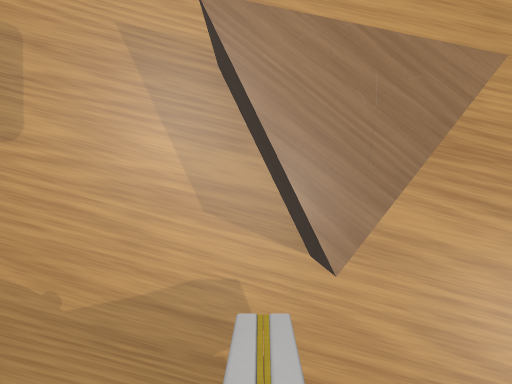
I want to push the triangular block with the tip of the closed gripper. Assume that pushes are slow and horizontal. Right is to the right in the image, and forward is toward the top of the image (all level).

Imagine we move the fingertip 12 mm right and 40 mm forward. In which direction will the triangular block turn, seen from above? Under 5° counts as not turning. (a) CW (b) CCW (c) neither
b
